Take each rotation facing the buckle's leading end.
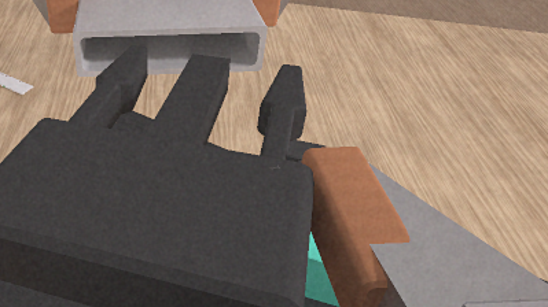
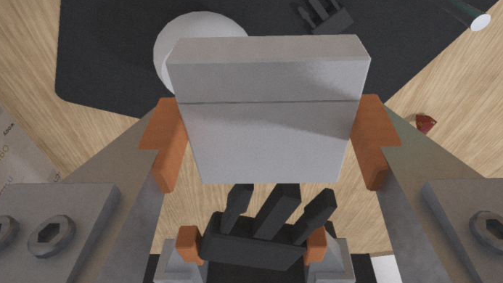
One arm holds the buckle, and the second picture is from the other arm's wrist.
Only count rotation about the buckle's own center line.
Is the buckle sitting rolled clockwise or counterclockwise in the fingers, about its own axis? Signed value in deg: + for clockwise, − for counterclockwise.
-0.3
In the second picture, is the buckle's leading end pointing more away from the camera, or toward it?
Toward
